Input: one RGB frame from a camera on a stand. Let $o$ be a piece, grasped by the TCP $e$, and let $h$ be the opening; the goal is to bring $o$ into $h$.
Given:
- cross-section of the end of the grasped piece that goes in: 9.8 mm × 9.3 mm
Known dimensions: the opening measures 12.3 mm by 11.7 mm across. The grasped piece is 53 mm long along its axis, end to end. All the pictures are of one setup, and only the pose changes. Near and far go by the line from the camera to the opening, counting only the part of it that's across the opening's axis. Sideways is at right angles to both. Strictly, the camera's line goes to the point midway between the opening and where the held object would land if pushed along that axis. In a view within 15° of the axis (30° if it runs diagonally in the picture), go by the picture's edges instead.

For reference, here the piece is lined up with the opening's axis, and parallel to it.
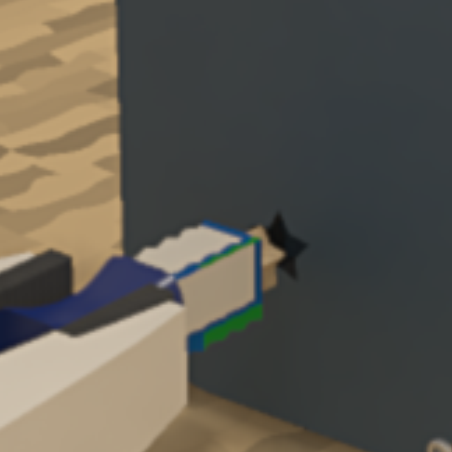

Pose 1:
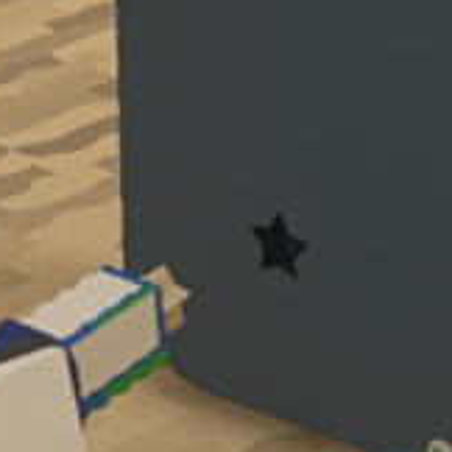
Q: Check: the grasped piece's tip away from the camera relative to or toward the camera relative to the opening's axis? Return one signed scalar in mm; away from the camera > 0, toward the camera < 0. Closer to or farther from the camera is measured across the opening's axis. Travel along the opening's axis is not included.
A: 1.1
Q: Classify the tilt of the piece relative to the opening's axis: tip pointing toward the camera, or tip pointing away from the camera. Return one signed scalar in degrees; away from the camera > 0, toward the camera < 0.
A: -4
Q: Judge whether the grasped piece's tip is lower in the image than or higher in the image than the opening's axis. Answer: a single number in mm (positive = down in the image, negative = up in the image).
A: -1.4
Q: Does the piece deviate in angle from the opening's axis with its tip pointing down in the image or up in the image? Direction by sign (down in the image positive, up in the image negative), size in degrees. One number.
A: -6
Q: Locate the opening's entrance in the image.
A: [278, 246]

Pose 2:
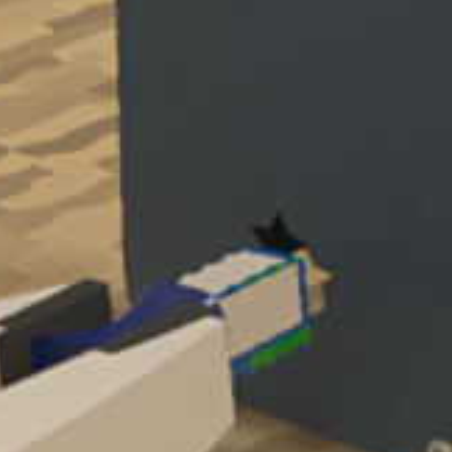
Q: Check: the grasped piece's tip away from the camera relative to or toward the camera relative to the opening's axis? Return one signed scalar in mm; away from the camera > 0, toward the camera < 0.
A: -8.0
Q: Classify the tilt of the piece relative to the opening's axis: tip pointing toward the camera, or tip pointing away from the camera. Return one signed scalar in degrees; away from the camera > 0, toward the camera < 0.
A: -1
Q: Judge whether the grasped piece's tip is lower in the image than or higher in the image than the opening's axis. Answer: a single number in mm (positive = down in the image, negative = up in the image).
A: 6.6
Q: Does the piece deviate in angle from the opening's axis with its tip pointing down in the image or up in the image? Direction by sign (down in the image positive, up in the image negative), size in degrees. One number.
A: 1
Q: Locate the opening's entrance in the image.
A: [278, 246]

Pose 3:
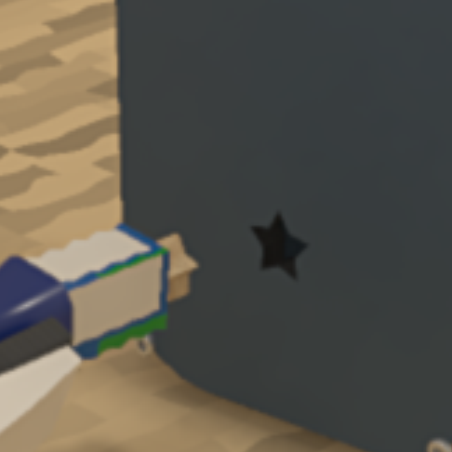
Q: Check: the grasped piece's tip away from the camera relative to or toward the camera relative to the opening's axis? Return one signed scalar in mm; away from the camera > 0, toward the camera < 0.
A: 4.3
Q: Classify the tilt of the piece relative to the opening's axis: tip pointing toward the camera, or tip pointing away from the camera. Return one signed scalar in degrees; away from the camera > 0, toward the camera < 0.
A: -5
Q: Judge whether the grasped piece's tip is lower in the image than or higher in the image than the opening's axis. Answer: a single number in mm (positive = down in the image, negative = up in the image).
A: -5.0
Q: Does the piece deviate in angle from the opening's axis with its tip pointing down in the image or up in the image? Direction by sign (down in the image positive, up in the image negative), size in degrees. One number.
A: 3
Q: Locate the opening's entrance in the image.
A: [278, 246]
